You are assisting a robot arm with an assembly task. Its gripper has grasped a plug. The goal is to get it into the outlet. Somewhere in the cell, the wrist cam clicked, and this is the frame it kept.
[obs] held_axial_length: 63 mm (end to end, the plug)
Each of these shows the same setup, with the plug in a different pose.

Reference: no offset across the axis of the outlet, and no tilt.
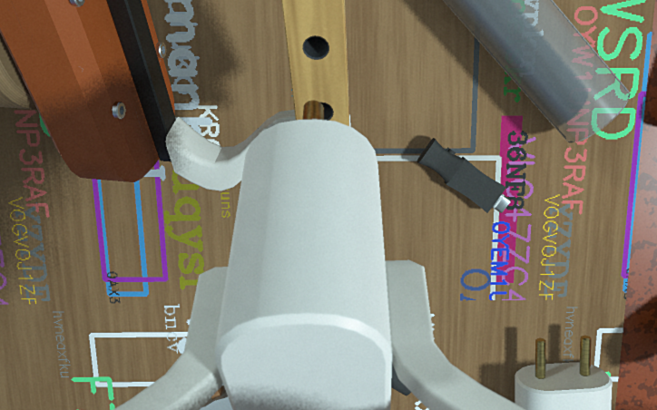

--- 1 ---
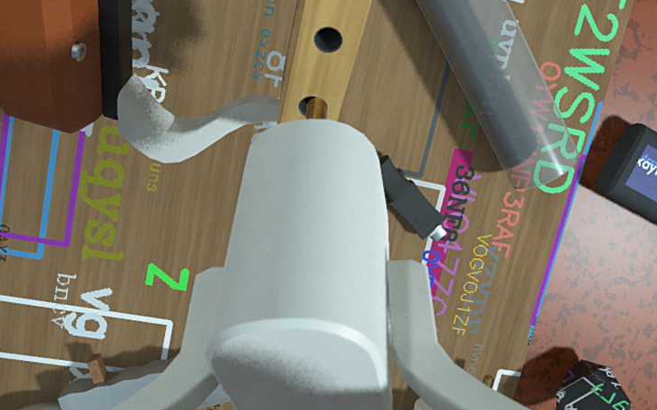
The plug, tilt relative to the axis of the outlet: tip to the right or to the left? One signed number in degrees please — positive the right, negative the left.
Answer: 2

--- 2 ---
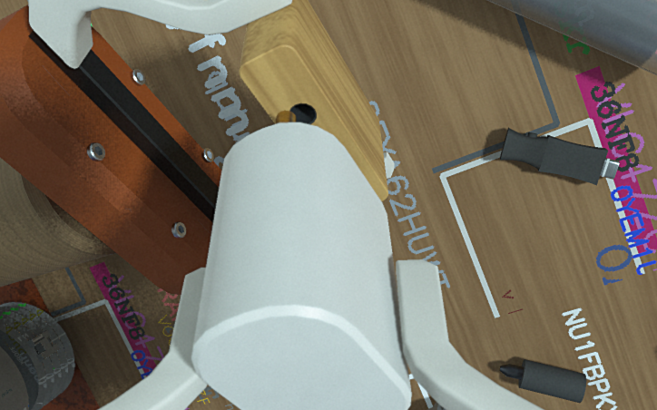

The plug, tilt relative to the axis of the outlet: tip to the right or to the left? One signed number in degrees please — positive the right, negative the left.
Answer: 0

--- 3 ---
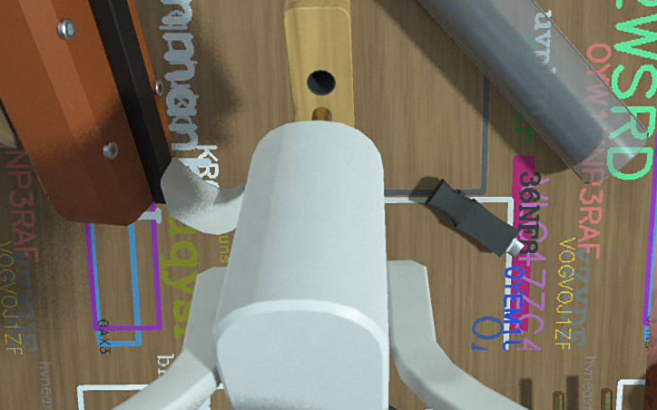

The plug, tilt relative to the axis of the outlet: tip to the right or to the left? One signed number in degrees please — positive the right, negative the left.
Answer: 2

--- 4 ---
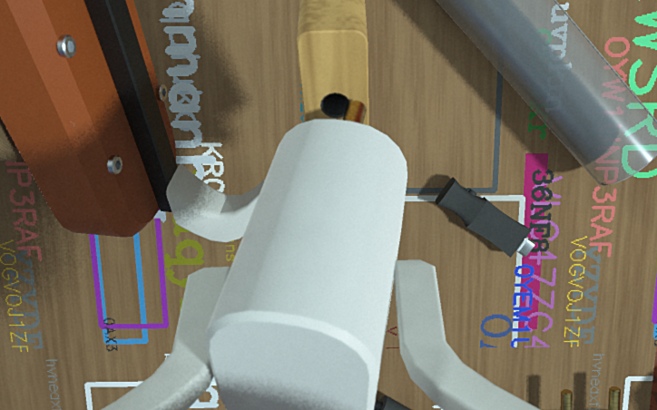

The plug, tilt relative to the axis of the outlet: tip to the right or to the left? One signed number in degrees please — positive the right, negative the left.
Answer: 11

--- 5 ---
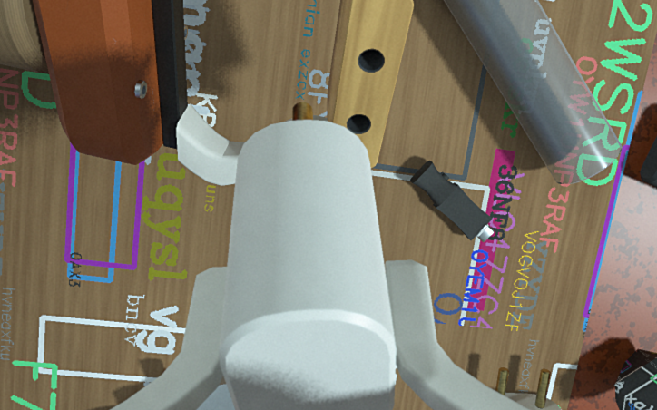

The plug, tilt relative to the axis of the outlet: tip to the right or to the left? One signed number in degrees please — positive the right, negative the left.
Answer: -3

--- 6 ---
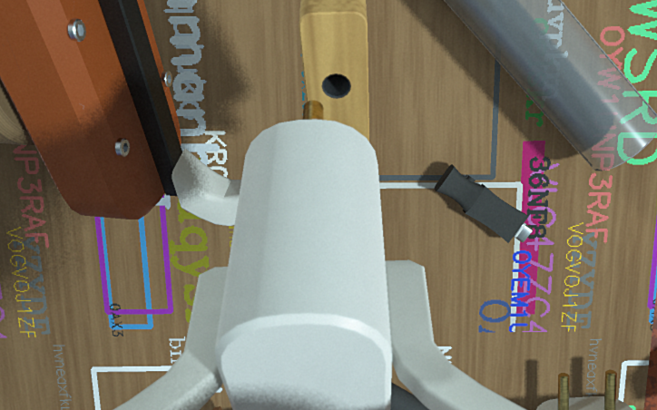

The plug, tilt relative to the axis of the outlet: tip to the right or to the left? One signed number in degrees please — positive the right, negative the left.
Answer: 0

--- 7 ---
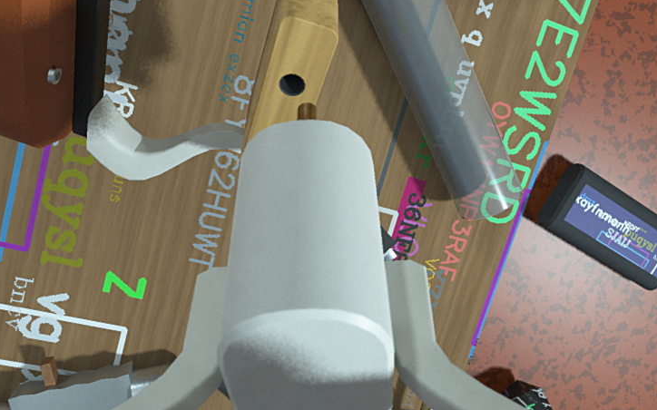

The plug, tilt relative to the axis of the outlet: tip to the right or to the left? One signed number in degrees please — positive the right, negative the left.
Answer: -1
